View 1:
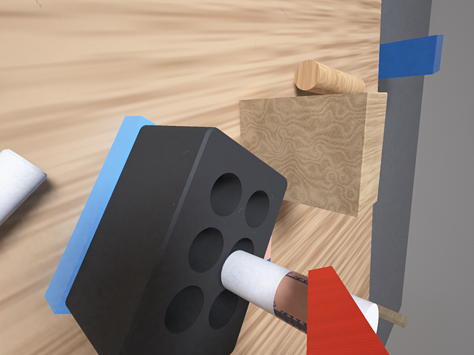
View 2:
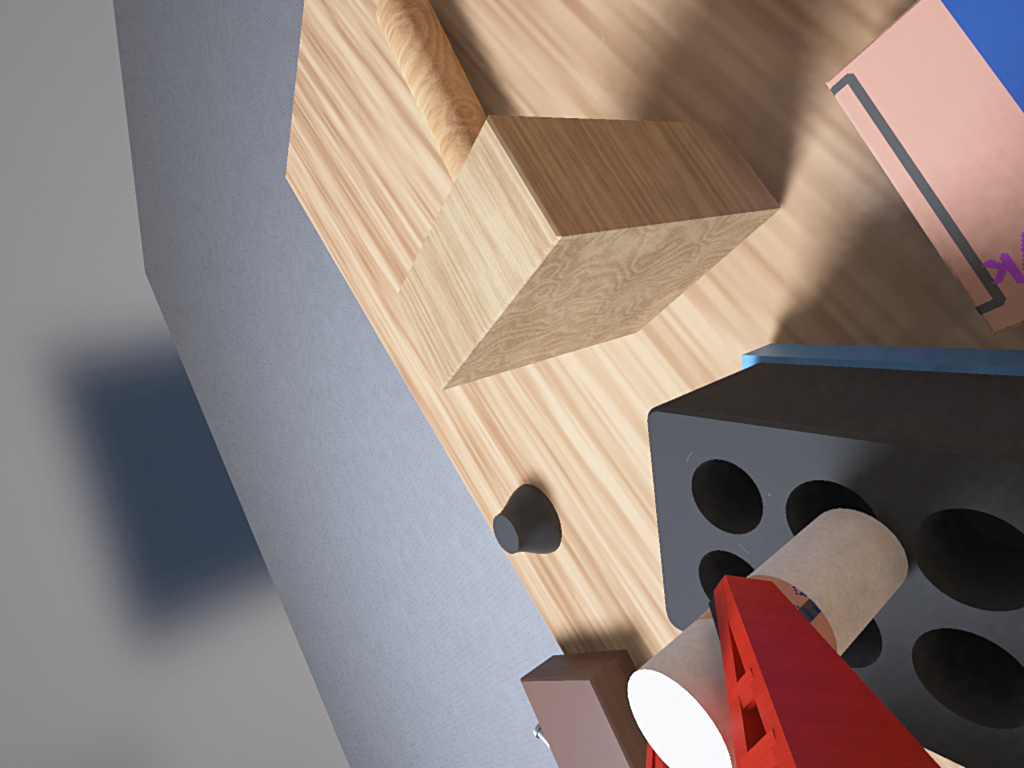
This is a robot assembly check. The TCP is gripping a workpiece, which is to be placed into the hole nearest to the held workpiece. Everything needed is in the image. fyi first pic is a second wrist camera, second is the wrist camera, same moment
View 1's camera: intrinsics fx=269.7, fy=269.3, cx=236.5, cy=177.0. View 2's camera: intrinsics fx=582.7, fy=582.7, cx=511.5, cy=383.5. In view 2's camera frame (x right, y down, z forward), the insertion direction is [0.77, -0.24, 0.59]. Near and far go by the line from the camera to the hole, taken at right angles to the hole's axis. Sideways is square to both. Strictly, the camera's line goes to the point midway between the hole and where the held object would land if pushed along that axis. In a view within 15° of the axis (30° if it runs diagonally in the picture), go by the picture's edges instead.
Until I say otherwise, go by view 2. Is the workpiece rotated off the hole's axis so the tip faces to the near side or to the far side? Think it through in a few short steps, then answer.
If it were straight, the workpiece would be seen about 35° from end-on
It's seen about 39° from end-on
Its rear end leans 39 - 35 = 4° to the far side, so its tip points to the near side
Answer: near side

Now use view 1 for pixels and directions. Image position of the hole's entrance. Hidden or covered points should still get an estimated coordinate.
[241, 257]

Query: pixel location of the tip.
[234, 269]

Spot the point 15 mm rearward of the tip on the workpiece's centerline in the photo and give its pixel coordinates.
[266, 284]

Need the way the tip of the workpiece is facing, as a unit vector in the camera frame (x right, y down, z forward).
[-0.71, -0.10, 0.70]

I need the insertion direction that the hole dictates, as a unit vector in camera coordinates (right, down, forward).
[-0.73, -0.15, 0.67]

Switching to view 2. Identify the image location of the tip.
[859, 548]

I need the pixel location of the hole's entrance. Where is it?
[830, 523]

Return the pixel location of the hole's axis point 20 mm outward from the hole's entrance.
[768, 576]

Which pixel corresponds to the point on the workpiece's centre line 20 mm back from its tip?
[794, 611]

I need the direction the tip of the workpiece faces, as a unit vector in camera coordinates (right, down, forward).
[0.78, -0.29, 0.55]

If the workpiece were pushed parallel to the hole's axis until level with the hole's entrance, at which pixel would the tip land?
[860, 546]

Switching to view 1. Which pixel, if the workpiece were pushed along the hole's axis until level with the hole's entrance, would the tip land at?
[232, 268]
